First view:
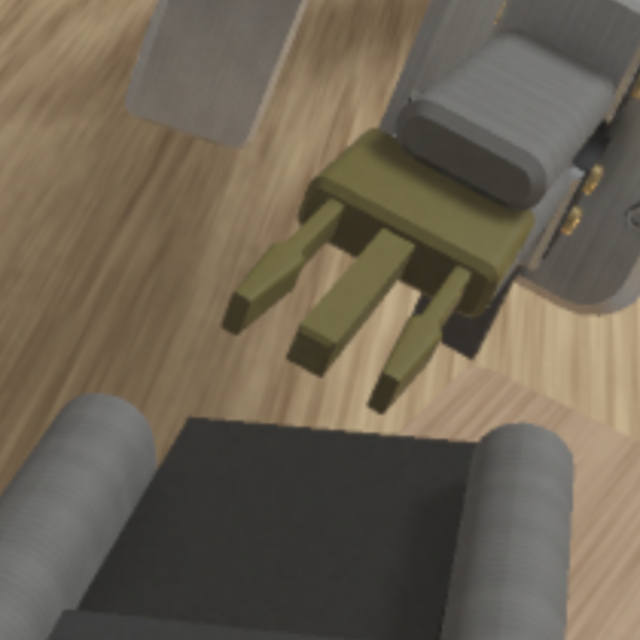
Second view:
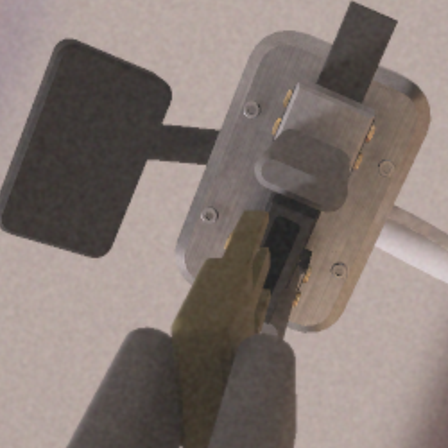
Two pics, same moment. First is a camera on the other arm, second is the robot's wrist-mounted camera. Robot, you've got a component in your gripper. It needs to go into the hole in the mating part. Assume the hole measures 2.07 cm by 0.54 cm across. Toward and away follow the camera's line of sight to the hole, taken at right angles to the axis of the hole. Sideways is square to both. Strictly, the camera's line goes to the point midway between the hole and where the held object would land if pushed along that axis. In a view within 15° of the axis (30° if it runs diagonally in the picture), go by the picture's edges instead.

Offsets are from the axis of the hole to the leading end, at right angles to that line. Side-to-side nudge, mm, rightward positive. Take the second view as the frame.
2.9 mm
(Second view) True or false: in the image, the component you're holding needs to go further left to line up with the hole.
False
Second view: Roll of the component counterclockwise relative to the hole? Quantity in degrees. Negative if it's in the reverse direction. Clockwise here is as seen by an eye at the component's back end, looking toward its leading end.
22.0
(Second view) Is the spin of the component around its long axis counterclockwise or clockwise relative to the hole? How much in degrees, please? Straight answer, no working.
Counterclockwise, 22.0°
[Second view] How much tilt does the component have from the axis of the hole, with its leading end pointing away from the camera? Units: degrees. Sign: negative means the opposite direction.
-8.7
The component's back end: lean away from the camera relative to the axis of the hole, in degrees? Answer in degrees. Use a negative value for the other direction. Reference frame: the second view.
8.7
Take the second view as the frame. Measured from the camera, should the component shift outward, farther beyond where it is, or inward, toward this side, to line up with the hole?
Outward
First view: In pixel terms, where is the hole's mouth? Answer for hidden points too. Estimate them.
(335, 472)
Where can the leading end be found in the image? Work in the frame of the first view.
(308, 353)
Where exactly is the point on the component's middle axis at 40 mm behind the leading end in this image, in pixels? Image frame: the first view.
(440, 195)
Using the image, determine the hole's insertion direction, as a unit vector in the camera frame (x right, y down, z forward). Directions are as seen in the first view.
[-0.13, 0.42, -0.90]
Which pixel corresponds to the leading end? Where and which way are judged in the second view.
(257, 255)
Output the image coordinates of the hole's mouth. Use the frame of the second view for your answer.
(269, 264)
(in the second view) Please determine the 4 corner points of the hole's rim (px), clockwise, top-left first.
(276, 214), (302, 225), (263, 313), (239, 303)
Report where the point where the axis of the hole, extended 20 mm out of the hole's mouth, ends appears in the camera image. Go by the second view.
(254, 301)
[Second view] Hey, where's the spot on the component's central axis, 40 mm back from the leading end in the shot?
(206, 391)
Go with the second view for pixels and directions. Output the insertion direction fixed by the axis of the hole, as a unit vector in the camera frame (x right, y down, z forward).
[0.09, -0.26, 0.96]
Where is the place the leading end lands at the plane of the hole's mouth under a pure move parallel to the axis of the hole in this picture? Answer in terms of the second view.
(267, 234)
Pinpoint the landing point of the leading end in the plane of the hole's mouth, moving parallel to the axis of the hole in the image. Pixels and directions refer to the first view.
(268, 439)
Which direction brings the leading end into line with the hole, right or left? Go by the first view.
Right
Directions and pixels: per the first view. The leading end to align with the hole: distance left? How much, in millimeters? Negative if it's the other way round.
-6.3
